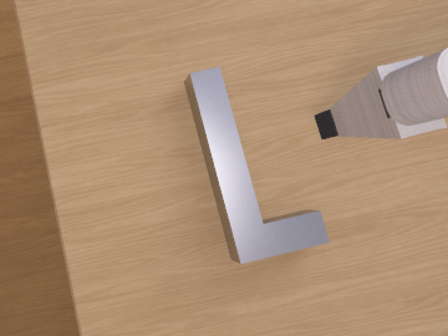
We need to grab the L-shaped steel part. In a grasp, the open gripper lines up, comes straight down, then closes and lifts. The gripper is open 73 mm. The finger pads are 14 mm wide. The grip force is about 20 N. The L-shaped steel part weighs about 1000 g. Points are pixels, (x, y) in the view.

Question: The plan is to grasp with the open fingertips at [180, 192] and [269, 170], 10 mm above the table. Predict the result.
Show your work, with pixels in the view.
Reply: Way in: clear.
The fingers overlap it by 18 mm from their tips.
Width at the pads: 23 mm
Once gripped, the pads press on it head-on.
Weight: about 1000 g
Center of mass: [239, 179], 7 mm horizontally from the middle of where it's gripped
The pads can hold that.
Answer: It's held firmly, and lifts cleanly.
